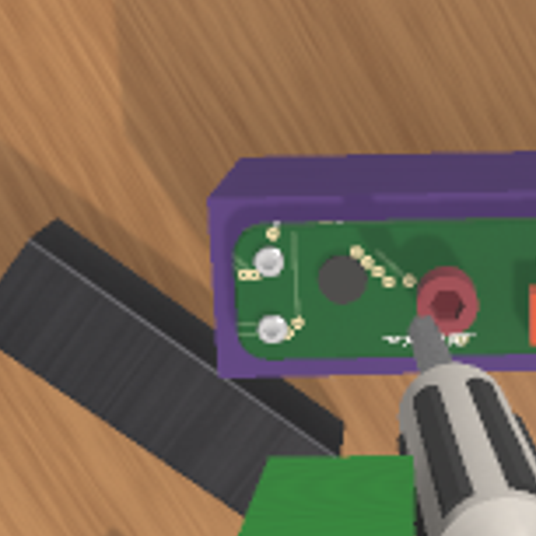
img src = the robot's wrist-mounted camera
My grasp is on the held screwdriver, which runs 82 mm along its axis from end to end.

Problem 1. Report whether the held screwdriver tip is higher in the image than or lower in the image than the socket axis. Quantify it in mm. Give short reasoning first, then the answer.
Tip at (423, 329), socket at (447, 306)
Gap along the axis ≈ 4.9 mm
Pushed straight in, it lands at (422, 320)
Its miss has a component of 14.0 px toward the bottom of the picture
Scale that way ≈ 6.65 px/mm
Offset = 14.0 / 6.65 = 2.1 mm
Final answer: 2.1 mm lower
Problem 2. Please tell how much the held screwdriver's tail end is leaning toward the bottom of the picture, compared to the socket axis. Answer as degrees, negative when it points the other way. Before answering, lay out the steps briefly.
Tip at (423, 329)
50 mm back along its center line: (465, 450)
If it were straight, that would be at (429, 454)
The difference has a component of 3.5 px toward the top of the picture
At about 8.85 px/mm, that's 3.5 / 8.85 = 0.4 mm
Its tail end leans asin(0.4 / 50) = 0° that way
Final answer: 0
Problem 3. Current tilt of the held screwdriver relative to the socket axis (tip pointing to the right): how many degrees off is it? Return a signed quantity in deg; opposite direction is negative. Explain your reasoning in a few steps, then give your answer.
Tip at (423, 329)
50 mm back along its center line: (465, 450)
If it were straight, that would be at (429, 454)
The difference has a component of 35.6 px to the right
At about 9.41 px/mm, that's 35.6 / 9.41 = 3.8 mm
Its tail end leans asin(3.8 / 50) = 4° that way, so its tip points to the left
Final answer: -4
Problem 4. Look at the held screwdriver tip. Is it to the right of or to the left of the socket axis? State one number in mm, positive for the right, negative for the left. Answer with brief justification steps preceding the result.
Tip at (423, 329), socket at (447, 306)
Gap along the axis ≈ 4.9 mm
Pushed straight in, it lands at (422, 320)
Its miss has a component of 24.6 px to the left
Scale that way ≈ 6.87 px/mm
Offset = 24.6 / 6.87 = 3.6 mm
Final answer: -3.6
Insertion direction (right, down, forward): [-0.02, -0.26, 0.96]
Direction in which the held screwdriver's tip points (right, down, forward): [-0.10, -0.26, 0.96]
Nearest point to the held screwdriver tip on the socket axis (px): (448, 314)
